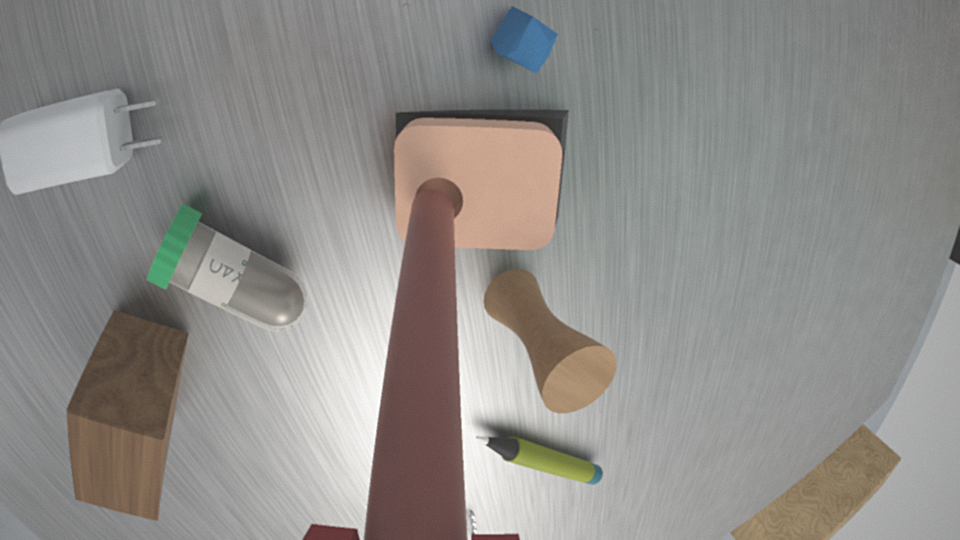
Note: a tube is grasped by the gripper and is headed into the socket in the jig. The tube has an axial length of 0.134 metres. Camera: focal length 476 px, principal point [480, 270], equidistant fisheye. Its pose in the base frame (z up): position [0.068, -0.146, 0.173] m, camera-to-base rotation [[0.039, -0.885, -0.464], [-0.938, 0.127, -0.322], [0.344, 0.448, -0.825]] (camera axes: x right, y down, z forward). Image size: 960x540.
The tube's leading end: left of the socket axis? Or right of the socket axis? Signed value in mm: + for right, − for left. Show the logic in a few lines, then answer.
Tip at [432, 209], socket at [438, 200]
Gap along the axis ≈ 4.1 mm
Pushed straight in, it lands at [433, 205]
Its miss has a component of 4.1 px left
Scale that way ≈ 2.83 px/mm
Offset = 4.1 / 2.83 = 1.4 mm
So: -1.4

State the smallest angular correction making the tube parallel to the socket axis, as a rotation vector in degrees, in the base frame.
[-4, 2, -1]

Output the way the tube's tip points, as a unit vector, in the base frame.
[0.03, -0.28, -0.96]

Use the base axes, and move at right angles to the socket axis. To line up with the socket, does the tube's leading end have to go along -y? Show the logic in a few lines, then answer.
Move right ≈ 1.4 mm, along [-0.23, -0.91, 0.34]
Move farther from the camera ≈ -2.0 mm, along [-0.97, 0.21, -0.08]
y: 1.4 × -0.91 + -2.0 × 0.21 = -1.7 mm
So: Yes

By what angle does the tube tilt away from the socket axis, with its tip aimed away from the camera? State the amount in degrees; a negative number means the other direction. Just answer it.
-1

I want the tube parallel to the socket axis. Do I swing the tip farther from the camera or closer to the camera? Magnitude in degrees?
Farther, 1 deg

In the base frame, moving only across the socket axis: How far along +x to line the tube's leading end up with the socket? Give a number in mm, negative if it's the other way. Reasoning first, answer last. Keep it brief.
Move right ≈ 1.4 mm, along [-0.23, -0.91, 0.34]
Move farther from the camera ≈ -2.0 mm, along [-0.97, 0.21, -0.08]
x: 1.4 × -0.23 + -2.0 × -0.97 = 1.6 mm
So: 1.6

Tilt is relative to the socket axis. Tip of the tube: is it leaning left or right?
Left.

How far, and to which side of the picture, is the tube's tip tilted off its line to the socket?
4° to the left
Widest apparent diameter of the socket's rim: 49 px
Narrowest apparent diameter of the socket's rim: 46 px
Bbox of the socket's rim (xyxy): [414, 177, 463, 223]
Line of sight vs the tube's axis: 22 deg
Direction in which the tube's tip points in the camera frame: [-0.06, -0.49, 0.87]
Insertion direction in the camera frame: [0.00, -0.46, 0.89]
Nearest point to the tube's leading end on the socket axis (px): [437, 204]
